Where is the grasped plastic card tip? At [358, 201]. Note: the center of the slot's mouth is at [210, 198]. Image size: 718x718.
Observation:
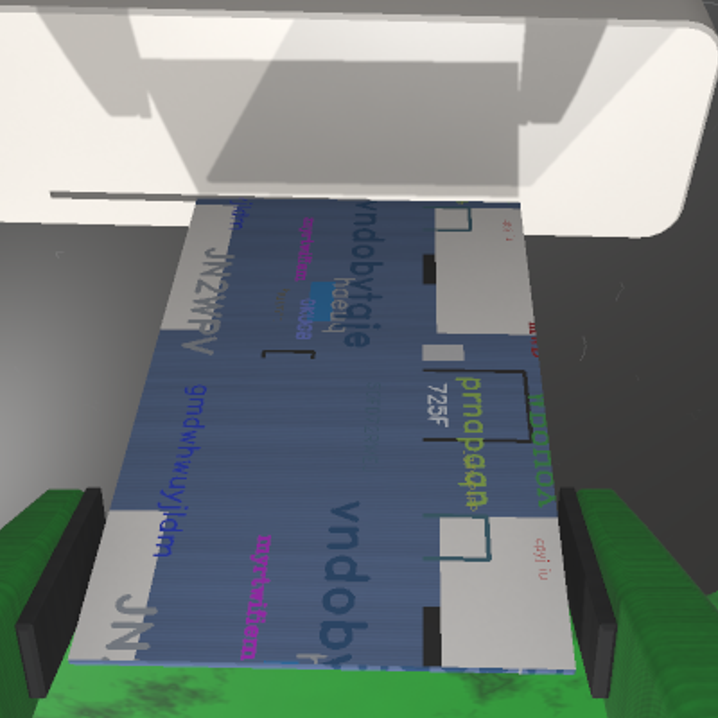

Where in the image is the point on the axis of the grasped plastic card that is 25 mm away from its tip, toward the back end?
[350, 297]
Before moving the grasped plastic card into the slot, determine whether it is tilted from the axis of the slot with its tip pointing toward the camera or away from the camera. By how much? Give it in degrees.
0°
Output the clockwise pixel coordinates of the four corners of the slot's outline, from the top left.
[54, 191], [365, 198], [365, 205], [56, 198]
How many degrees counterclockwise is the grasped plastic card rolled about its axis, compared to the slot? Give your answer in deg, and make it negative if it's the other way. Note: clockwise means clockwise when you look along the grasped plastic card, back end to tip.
+1
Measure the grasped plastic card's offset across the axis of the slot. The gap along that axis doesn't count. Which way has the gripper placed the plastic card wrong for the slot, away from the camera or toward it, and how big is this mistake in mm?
Toward the camera, 6.4 mm.
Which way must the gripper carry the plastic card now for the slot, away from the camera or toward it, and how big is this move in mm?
Away from the camera, 6.4 mm.
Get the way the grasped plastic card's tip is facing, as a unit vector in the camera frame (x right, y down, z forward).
[0.02, -0.70, 0.71]
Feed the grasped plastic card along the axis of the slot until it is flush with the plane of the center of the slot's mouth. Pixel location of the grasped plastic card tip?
[358, 195]
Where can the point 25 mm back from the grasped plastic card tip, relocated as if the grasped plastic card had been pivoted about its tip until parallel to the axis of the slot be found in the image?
[350, 297]
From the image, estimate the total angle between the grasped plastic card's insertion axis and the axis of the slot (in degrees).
0
